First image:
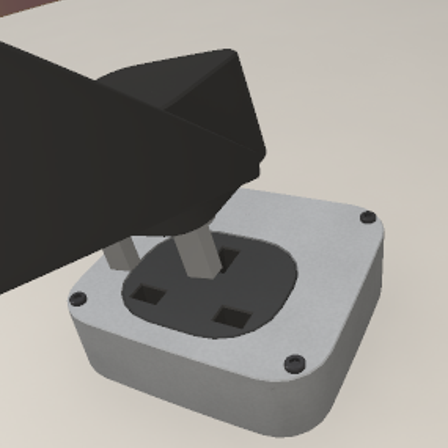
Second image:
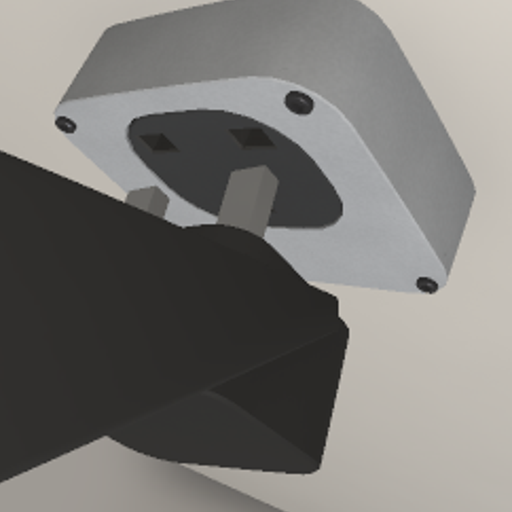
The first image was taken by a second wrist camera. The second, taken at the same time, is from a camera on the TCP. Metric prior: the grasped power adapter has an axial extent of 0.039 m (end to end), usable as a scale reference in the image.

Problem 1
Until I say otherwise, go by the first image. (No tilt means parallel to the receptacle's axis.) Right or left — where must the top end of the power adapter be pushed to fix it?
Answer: It must be pushed to the right.
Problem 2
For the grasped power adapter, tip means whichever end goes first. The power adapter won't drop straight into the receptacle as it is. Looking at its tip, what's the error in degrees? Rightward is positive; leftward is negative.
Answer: +7°
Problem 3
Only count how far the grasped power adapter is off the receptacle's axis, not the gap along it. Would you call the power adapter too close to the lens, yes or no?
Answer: No
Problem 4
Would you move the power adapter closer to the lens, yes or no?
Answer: Yes
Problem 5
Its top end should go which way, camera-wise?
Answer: Toward the camera.
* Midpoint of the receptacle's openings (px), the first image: (208, 278)
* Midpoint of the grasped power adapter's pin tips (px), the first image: (185, 245)
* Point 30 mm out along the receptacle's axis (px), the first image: (187, 168)
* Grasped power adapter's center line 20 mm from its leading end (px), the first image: (157, 169)
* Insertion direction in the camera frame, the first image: [0.20, 0.83, 0.52]
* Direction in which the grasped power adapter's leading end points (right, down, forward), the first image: [0.33, 0.86, 0.39]
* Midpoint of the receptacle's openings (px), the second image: (231, 174)
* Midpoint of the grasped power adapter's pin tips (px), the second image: (231, 214)
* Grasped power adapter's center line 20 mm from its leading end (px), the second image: (201, 318)
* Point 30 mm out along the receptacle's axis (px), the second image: (160, 320)
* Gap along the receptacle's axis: 9 mm
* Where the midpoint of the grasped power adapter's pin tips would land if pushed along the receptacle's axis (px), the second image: (251, 174)
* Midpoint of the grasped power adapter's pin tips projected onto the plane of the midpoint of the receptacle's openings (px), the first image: (191, 274)
